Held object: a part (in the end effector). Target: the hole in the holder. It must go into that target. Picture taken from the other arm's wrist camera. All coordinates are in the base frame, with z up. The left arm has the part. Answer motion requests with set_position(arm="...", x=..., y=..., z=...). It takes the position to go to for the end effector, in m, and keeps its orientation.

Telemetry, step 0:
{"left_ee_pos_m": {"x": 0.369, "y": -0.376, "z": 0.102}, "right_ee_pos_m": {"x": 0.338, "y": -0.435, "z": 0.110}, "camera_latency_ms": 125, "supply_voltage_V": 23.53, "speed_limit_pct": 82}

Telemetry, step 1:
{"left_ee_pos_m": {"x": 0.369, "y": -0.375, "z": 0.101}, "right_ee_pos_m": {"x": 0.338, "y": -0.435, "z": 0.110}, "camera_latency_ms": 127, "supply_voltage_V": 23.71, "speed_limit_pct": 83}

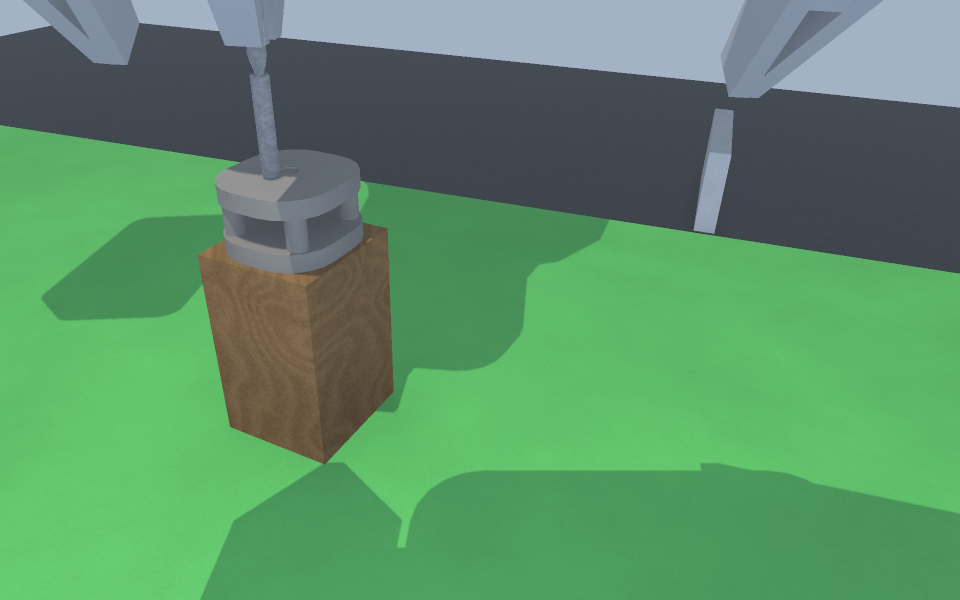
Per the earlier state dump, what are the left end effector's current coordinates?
{"x": 0.369, "y": -0.375, "z": 0.101}
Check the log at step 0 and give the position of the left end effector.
{"x": 0.369, "y": -0.376, "z": 0.102}
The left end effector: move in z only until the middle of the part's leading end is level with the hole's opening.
set_position(arm="left", x=0.369, y=-0.375, z=0.101)
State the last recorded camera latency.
127 ms
